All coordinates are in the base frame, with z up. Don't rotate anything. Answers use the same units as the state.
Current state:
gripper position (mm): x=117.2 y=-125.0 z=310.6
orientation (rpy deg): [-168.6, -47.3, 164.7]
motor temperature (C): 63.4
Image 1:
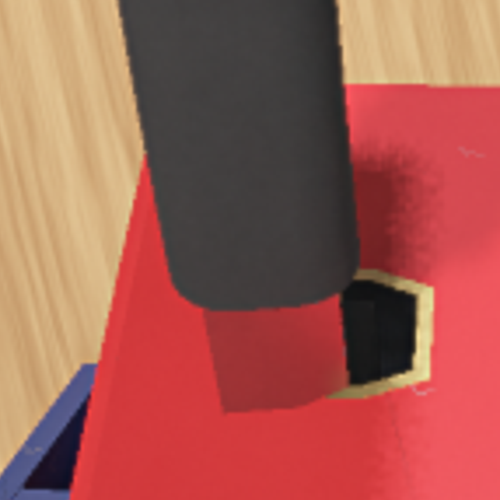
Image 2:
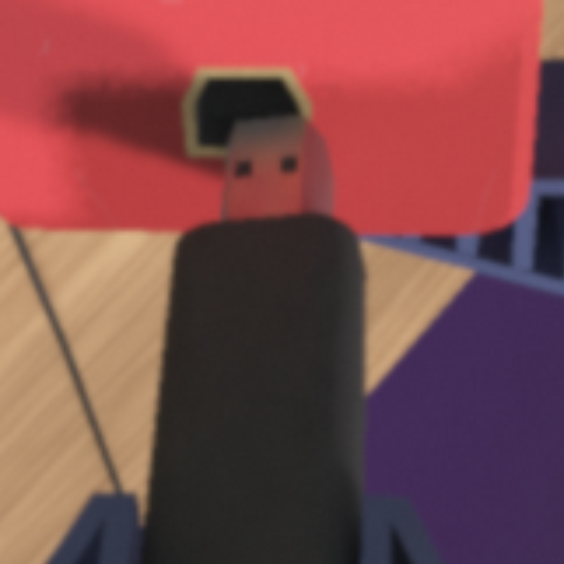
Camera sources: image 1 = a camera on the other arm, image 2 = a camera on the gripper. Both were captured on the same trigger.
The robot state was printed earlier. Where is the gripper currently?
x=117.2 y=-125.0 z=310.6
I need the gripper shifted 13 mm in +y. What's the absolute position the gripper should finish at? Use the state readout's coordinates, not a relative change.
x=117.2 y=-112.0 z=310.6
